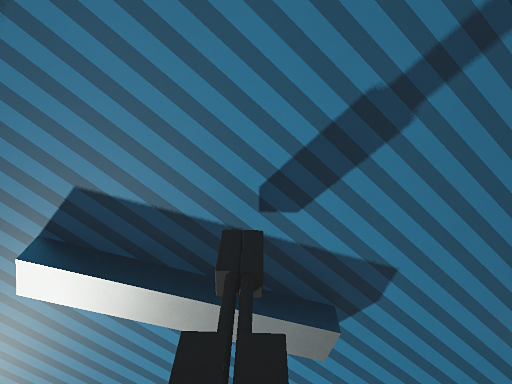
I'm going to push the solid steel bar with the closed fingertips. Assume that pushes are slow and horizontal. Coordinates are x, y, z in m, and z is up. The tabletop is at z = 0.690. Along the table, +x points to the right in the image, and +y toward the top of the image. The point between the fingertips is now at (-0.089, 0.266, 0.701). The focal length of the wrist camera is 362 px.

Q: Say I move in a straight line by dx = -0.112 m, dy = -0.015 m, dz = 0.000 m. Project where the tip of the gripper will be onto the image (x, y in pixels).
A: (16, 263)

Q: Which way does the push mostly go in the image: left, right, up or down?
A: left

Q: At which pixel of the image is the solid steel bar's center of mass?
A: (186, 300)

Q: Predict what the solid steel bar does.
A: It slides, and turns counterclockwise by about 10° (seen from above).
